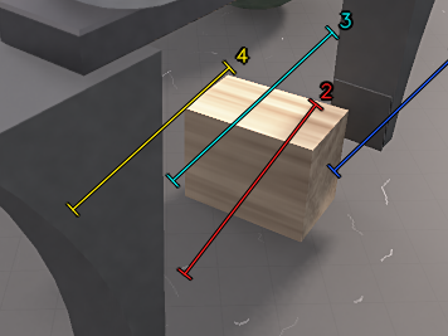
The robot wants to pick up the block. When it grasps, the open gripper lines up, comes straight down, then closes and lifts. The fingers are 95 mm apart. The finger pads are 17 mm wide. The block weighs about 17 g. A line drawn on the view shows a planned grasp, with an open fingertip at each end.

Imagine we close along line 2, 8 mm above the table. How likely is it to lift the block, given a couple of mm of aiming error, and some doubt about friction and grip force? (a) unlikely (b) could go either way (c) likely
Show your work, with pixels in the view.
Open fingertips: (184, 274) and (315, 104)
Way in: clear.
The fingers overlap it by 23 mm from their tips.
Width at the pads: 24 mm
Once gripped, the pads press on it head-on.
Weight: about 17 g
Center of mass: (262, 155), 0 mm horizontally from the middle of where it's gripped
The pads can hold that.
Answer: c
